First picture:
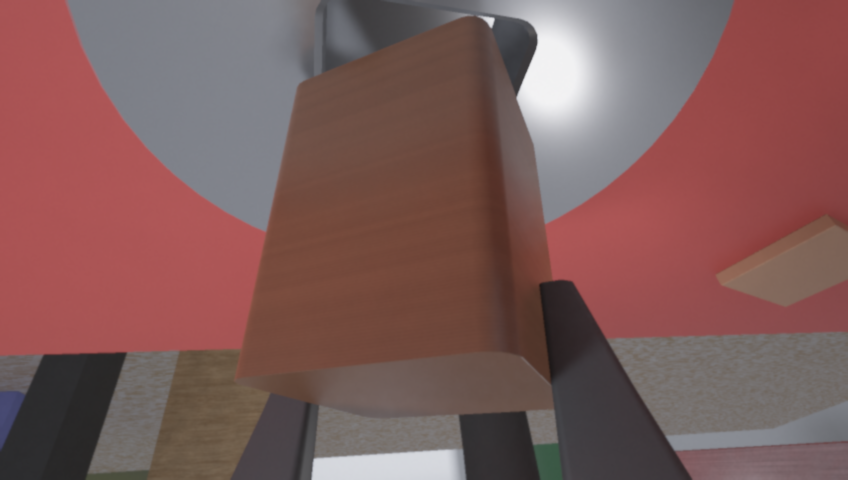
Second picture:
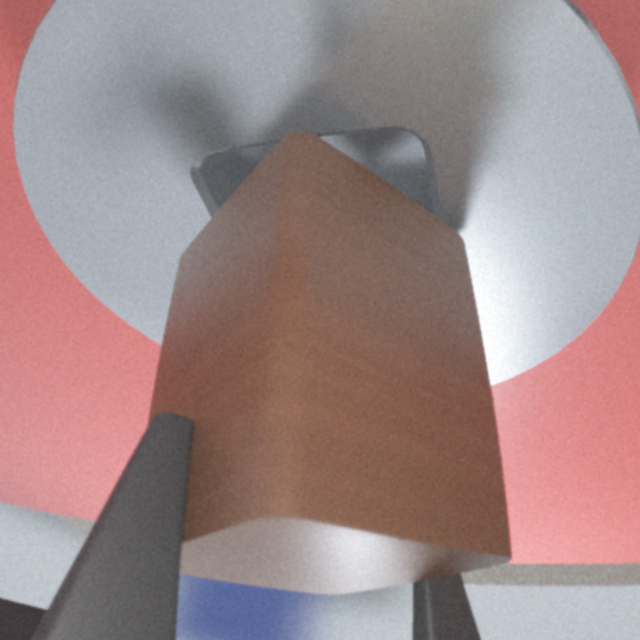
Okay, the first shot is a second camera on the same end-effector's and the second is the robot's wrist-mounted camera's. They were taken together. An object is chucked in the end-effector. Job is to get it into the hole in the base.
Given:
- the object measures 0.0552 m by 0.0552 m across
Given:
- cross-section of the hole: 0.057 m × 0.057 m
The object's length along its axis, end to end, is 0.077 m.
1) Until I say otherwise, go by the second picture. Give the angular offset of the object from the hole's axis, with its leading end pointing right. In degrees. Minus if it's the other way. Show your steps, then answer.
Leading end at [319, 251]
50 mm back along its center line: [315, 435]
If it were straight, that would be at [274, 429]
The difference has a component of 41.7 px right
At about 4.96 px/mm, that's 41.7 / 4.96 = 8.4 mm
Its back end leans asin(8.4 / 50) = 10° that way, so its leading end points left
Answer: -10
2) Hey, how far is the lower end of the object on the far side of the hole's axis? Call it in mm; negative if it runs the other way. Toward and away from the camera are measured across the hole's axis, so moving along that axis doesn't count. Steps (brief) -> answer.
The second picture: leading end at [319, 251], hole at [326, 233]
The first picture: leading end at [423, 123], hole at [416, 105]
Let g be the gap along the axis, d the offset away from the second picture's camera, and s the offset to the right in the second picture
s ≈ -0.7 mm
In the second picture it looks 5.1 mm out along the axis: 0.69 g + 0.72 d = 5.1
In the first picture it looks 5.5 mm out along the axis: 0.59 g - 0.53 d + 0.6 s = 5.5
Solving: g = 8.8 mm, d = -1.4 mm
Answer: -1.4
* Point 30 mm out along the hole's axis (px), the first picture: [424, 174]
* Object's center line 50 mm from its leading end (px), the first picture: [421, 278]
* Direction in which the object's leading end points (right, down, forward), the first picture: [0.01, -0.87, 0.49]
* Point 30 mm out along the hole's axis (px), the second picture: [304, 321]
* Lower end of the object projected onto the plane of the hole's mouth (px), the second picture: [325, 228]
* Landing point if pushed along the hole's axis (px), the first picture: [421, 105]
